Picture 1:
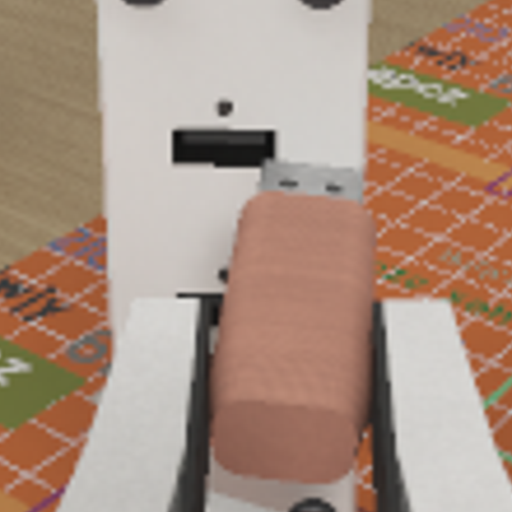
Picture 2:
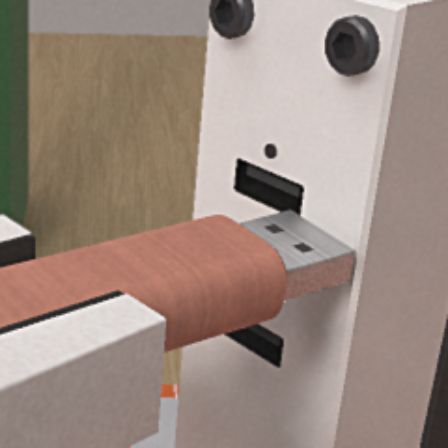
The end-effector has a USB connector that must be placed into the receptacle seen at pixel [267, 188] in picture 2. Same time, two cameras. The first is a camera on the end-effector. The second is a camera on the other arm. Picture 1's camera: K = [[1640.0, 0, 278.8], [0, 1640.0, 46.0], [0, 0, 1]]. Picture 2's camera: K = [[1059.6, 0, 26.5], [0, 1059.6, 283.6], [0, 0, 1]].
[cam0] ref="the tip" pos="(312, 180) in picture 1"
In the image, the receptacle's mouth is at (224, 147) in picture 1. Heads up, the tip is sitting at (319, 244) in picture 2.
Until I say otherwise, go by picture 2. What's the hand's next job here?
Swing the USB connector's tail end 2.8° to the near side, pivoting on its tip. Roll it 4.6° counterclockwise, as seen from its tail end. Move the USB connector 8.9 mm toward the top of the picture and 6.6 mm to the far side. Then push it straight in.

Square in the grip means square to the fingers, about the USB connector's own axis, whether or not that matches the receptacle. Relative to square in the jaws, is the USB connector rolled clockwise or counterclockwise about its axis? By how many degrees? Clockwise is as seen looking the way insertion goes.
clockwise, 4.8°

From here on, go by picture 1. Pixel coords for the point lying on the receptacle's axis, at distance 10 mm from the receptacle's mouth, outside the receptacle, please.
(221, 188)

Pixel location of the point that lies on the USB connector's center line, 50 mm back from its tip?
(284, 440)

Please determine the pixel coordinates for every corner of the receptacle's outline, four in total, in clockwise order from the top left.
(171, 128), (277, 129), (277, 166), (172, 166)

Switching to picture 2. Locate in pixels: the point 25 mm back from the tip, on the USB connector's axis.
(158, 289)

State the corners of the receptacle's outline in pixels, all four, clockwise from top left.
(236, 156), (304, 186), (299, 221), (233, 190)

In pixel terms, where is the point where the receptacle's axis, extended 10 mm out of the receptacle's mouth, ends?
(210, 204)

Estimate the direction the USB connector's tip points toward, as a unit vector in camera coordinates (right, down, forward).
[0.87, -0.22, 0.44]

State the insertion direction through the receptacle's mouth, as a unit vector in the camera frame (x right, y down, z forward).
[0.84, -0.25, 0.49]

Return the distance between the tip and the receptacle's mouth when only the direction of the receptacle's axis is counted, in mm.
0.5 mm

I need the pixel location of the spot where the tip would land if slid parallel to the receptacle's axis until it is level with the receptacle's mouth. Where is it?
(322, 243)

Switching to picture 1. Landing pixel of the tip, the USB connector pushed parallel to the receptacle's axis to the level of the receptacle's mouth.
(312, 178)
